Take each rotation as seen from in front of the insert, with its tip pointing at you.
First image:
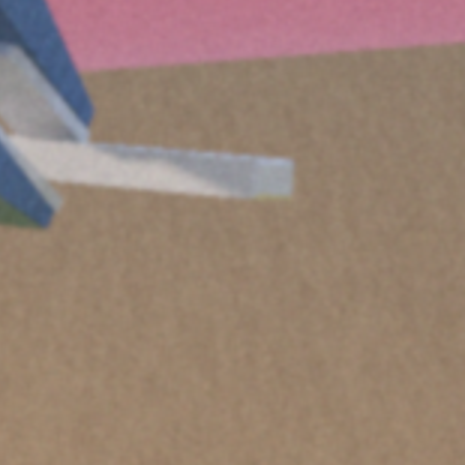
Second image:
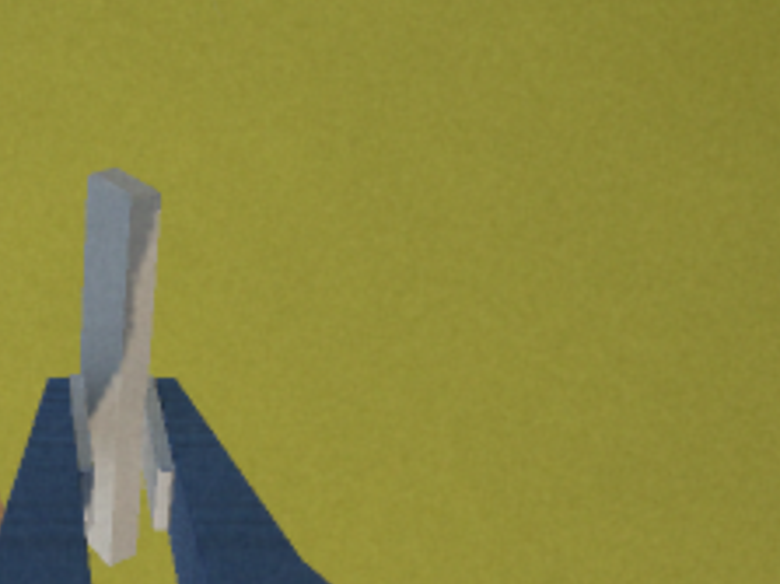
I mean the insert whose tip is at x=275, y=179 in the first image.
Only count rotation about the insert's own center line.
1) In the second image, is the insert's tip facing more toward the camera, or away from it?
Toward

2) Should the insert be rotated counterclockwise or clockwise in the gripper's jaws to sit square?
Clockwise
